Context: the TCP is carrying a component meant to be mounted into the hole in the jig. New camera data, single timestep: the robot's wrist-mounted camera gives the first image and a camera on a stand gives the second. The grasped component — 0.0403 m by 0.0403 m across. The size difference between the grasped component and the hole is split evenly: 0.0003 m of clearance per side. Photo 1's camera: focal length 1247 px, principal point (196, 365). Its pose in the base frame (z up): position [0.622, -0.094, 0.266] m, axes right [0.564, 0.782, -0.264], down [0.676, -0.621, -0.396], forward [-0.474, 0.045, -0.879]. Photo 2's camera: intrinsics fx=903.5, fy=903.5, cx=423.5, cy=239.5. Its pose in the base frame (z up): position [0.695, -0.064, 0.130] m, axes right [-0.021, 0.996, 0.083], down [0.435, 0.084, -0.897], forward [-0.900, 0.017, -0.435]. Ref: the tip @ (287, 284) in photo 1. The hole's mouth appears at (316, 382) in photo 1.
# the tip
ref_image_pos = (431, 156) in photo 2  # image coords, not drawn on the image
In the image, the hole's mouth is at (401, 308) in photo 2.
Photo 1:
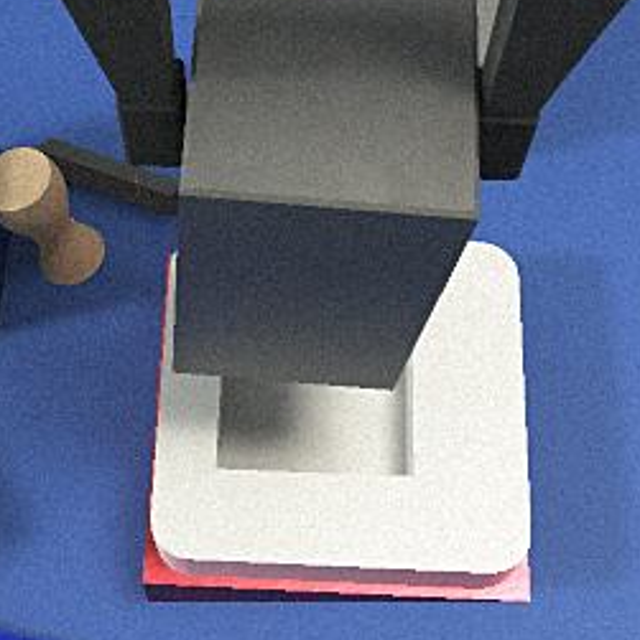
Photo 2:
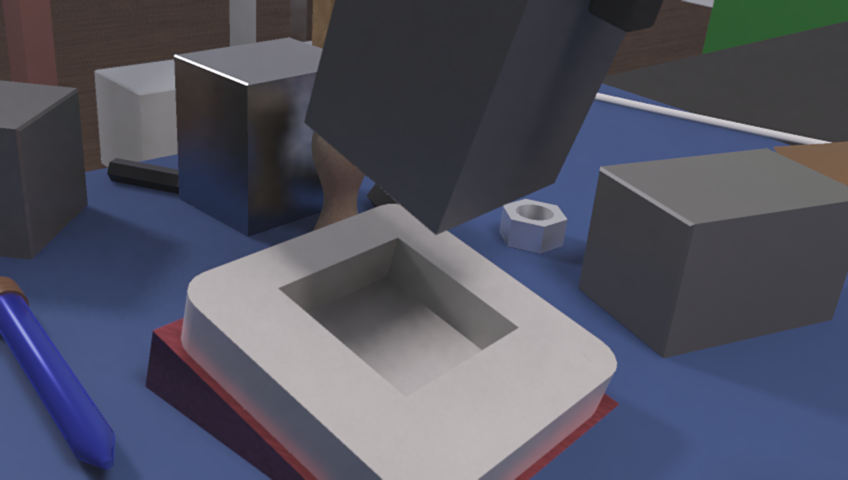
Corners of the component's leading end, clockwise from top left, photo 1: (193, 186), (391, 203), (387, 387), (176, 370)
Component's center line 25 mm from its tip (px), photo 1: (302, 220)
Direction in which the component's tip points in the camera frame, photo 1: [-0.03, 0.37, 0.93]
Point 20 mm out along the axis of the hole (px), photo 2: (422, 239)
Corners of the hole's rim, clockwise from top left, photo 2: (277, 288), (397, 237), (519, 327), (405, 397)
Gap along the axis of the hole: 36 mm
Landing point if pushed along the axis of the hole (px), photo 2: (393, 285)
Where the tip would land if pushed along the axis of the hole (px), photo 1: (284, 361)

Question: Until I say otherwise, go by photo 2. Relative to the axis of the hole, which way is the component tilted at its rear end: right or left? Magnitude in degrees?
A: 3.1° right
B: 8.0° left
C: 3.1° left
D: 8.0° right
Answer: A

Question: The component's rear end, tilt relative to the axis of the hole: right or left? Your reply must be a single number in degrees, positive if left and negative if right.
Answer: -3.1

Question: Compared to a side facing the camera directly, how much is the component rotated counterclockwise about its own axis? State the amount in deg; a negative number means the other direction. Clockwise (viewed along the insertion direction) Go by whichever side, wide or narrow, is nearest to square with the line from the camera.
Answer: -32.8

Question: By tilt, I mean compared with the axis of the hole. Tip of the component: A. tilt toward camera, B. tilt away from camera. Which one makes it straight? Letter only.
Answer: A

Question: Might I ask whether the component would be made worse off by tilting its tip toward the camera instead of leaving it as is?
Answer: No

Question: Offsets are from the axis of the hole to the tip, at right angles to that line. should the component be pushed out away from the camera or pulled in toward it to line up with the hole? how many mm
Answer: pulled in toward the camera, 8 mm

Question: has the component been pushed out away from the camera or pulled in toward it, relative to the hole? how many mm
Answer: pushed out away from the camera, 8 mm
